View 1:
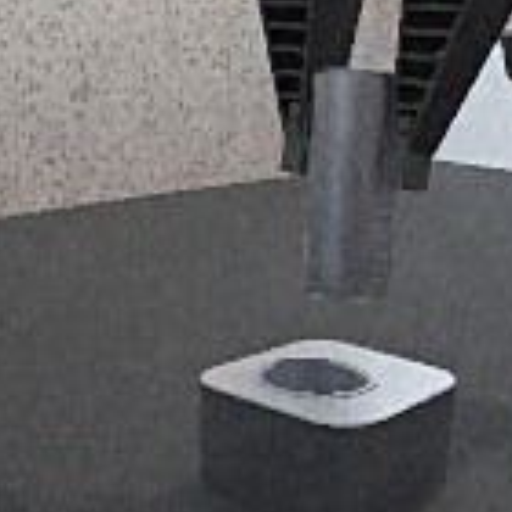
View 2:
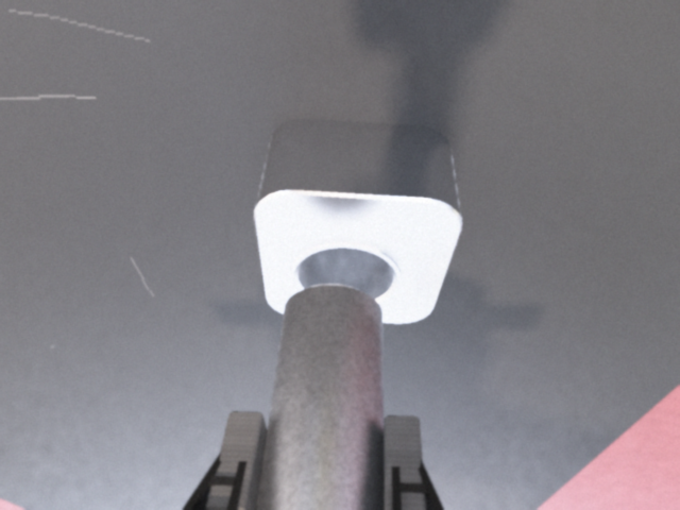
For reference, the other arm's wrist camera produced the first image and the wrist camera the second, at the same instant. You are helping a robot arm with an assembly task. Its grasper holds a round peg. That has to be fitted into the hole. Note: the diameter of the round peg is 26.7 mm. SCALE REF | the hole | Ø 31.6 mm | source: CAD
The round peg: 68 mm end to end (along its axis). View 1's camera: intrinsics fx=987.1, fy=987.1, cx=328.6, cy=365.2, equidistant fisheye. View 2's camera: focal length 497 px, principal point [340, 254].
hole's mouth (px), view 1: [314, 375]
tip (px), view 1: [344, 292]
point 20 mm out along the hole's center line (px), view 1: [318, 309]
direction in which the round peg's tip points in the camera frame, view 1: [-0.06, 0.95, 0.30]
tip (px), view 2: [333, 307]
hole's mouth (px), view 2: [345, 280]
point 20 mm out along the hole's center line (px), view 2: [342, 334]
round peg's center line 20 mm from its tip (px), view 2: [329, 375]
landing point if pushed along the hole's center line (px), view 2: [337, 246]
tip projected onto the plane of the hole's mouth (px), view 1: [340, 360]

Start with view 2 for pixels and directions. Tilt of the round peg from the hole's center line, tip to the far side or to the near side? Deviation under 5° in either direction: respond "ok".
ok

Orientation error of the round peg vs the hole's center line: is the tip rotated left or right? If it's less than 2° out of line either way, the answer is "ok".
ok

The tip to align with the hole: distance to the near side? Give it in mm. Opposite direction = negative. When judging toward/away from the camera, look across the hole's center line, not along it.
-17

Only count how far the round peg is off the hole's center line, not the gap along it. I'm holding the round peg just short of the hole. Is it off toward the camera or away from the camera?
It's off toward the camera.
